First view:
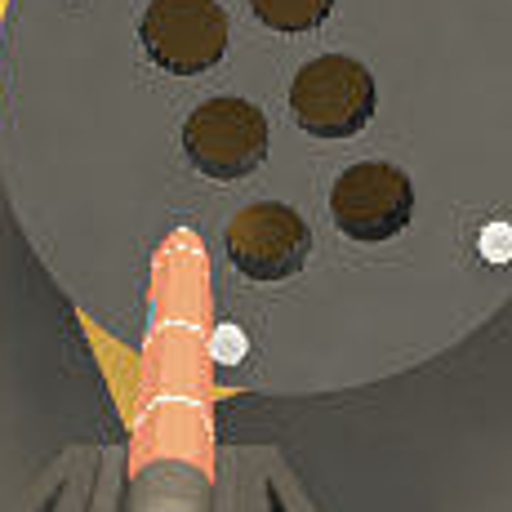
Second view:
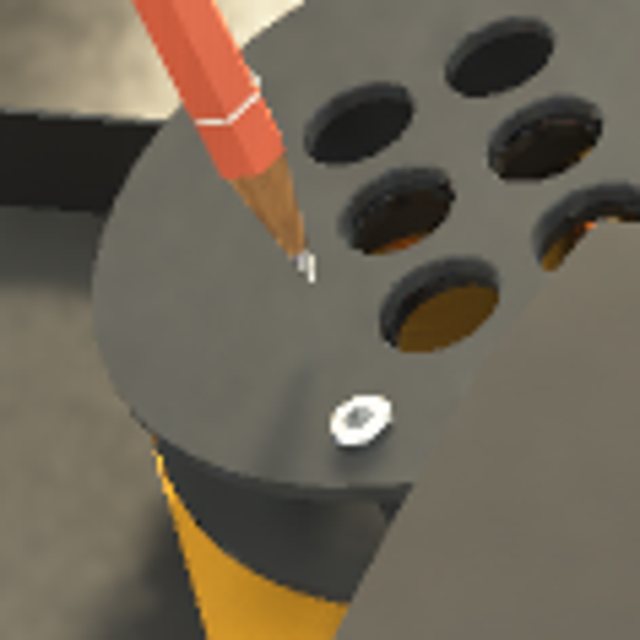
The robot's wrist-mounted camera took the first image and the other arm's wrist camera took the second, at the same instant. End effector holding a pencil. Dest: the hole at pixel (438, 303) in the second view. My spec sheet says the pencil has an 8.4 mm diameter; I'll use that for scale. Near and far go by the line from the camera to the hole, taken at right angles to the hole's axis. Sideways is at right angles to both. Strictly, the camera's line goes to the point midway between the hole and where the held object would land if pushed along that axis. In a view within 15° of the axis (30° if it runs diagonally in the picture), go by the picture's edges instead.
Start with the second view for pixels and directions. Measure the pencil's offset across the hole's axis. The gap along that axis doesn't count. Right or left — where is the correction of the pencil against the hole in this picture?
Right
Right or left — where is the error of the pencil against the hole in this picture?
Left
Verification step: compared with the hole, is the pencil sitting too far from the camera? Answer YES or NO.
YES
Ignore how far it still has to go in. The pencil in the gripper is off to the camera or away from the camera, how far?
Away from the camera, 8.6 mm.
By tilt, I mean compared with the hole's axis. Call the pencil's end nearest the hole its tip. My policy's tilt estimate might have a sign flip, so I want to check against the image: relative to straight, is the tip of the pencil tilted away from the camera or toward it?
The tip is tilted away from the camera.
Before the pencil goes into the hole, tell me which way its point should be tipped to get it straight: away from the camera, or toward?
Toward
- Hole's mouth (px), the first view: [267, 243]
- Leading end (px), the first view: [183, 229]
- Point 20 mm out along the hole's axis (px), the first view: [269, 272]
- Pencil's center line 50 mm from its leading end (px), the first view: [179, 318]
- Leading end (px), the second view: [311, 277]
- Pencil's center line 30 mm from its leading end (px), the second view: [212, 78]
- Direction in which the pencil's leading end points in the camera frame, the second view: [0.30, 0.79, 0.53]
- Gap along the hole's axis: 4.4 mm
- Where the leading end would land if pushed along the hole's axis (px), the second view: [325, 306]
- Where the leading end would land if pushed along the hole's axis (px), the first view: [184, 223]
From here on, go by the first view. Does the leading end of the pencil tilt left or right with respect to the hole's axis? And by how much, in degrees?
Left, 1.1°
